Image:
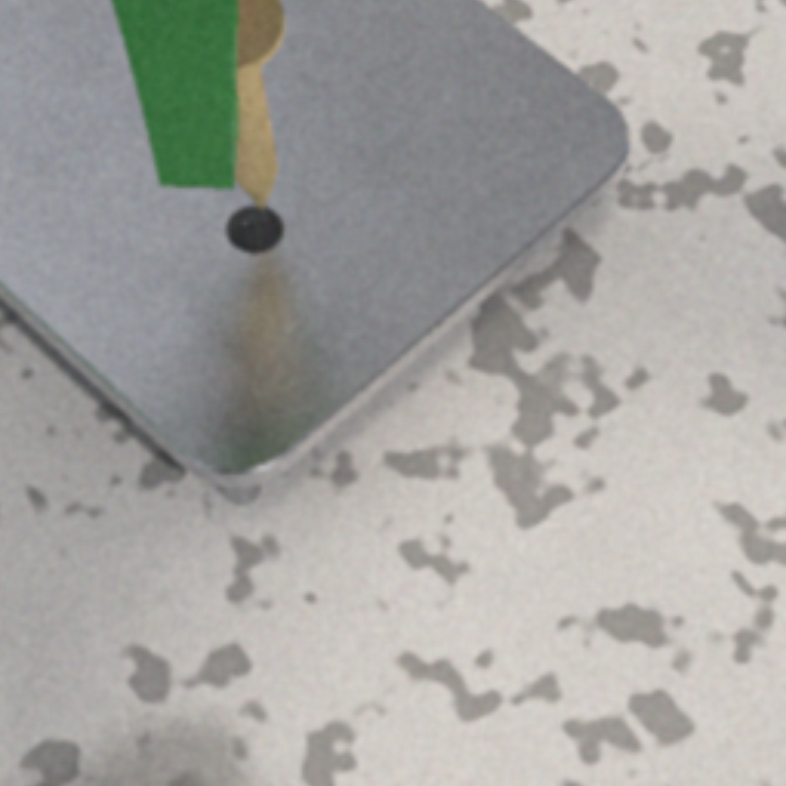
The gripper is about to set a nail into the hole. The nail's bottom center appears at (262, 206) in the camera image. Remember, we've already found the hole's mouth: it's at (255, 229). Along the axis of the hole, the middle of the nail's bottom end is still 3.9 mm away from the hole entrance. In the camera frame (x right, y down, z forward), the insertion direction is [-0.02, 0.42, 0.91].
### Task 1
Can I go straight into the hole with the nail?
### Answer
No. Swing the nail's back end 4° right and 4° away from the camera, pivoting on its bottom. Move the nail 1.0 mm left. Then slide it straight in.
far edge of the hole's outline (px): (253, 205)
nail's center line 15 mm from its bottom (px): (247, 132)
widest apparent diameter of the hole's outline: 59 px
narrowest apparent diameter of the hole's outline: 48 px
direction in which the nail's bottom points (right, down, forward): [0.04, 0.35, 0.93]
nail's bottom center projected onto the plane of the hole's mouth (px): (263, 226)
